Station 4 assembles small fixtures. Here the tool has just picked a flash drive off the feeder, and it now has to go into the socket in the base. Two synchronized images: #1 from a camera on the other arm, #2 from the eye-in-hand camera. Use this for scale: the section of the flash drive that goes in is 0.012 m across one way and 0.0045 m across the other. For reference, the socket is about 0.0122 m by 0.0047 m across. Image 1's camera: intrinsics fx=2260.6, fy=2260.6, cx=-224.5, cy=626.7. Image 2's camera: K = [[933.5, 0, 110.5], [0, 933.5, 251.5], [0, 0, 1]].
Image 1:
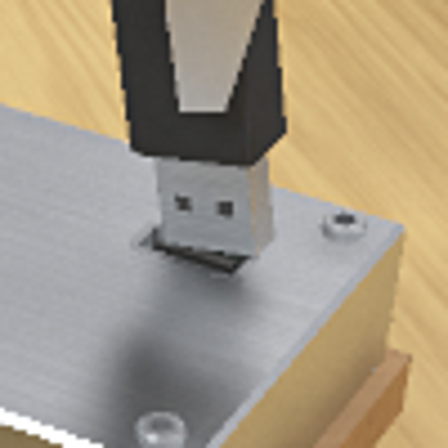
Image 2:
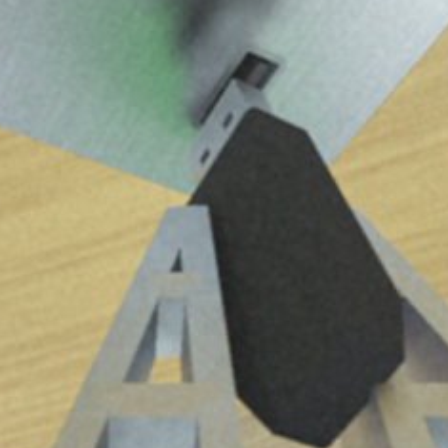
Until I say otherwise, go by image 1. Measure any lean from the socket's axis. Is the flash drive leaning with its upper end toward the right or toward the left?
Its upper end is leaning toward the left.
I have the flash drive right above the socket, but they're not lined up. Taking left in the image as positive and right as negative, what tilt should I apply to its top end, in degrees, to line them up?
-11°
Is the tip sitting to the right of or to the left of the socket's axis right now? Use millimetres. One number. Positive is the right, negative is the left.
2.8
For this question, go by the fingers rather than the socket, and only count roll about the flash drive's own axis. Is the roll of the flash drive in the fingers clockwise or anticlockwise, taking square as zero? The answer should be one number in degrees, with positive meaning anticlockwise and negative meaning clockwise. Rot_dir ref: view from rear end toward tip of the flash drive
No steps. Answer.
-27
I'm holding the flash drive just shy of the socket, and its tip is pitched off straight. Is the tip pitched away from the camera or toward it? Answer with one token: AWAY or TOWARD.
TOWARD
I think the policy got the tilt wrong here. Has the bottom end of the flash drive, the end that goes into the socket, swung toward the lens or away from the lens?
toward
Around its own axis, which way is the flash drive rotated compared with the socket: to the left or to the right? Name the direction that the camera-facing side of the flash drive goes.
left
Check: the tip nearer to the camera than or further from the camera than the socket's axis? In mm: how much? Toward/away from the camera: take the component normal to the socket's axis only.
1.8 mm nearer
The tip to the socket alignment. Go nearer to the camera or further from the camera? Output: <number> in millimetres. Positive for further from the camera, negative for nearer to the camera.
1.8
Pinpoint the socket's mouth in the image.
(193, 250)
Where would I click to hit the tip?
(219, 242)
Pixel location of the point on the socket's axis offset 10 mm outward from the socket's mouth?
(200, 174)
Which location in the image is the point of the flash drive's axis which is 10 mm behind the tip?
(210, 161)
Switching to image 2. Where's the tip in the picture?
(223, 124)
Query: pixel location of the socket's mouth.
(238, 94)
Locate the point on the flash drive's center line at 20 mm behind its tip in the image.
(258, 209)
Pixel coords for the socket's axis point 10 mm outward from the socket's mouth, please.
(246, 145)
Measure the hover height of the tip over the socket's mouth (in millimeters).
2.5
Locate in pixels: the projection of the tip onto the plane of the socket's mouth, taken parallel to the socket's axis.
(221, 112)
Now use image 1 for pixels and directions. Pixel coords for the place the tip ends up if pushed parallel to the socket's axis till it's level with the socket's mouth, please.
(217, 260)
